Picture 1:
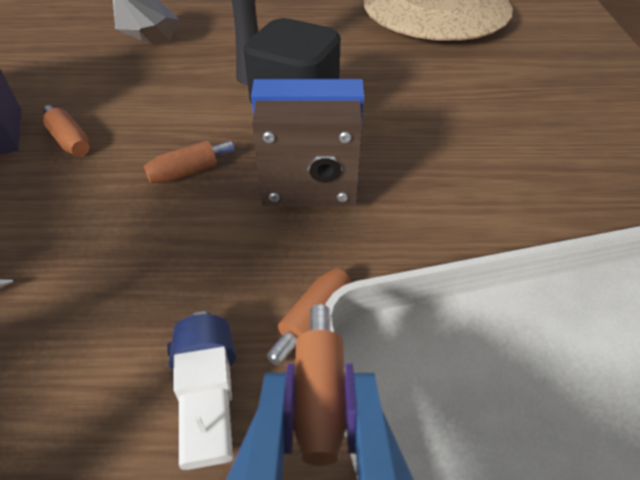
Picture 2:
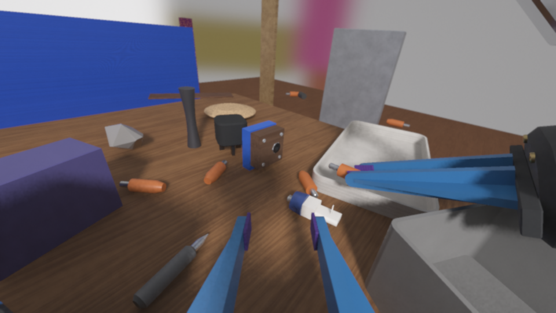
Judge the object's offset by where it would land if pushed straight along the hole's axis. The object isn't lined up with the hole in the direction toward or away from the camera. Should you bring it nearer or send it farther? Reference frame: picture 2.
Farther
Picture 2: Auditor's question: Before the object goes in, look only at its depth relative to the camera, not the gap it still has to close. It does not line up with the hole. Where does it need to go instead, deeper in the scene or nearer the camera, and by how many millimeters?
Deeper in the scene, 6 mm
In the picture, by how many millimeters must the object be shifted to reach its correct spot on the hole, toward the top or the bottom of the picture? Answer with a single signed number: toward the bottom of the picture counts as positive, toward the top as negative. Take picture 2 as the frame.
+6 mm
